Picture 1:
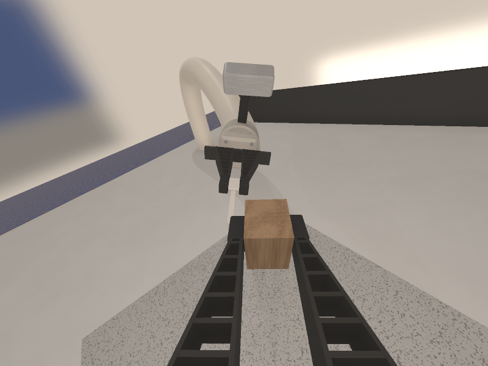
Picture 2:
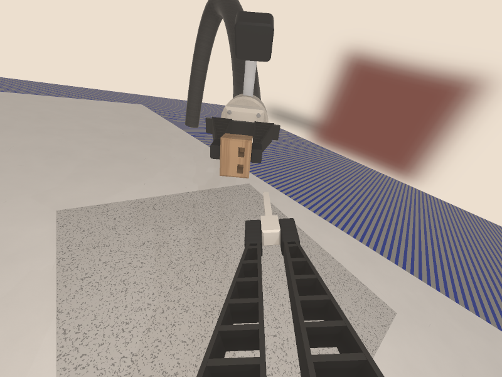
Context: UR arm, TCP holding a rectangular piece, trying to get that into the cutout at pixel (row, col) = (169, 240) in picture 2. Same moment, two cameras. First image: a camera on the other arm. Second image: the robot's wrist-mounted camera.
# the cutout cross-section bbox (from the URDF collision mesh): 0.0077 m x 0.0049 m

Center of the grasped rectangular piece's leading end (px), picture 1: (229, 225)
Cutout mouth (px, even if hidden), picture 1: (258, 222)
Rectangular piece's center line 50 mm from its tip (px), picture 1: (234, 184)
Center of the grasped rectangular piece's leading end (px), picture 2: (265, 196)
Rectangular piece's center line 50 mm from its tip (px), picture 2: (270, 233)
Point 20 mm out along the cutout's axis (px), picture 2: (238, 177)
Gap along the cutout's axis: 10.8 mm
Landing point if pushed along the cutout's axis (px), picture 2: (265, 190)
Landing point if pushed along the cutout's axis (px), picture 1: (228, 237)
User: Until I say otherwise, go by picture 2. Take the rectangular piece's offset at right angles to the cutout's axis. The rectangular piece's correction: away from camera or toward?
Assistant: Toward the camera.
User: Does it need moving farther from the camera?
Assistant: No.
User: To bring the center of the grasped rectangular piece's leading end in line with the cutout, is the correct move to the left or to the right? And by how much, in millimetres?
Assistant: Left, 21.1 mm
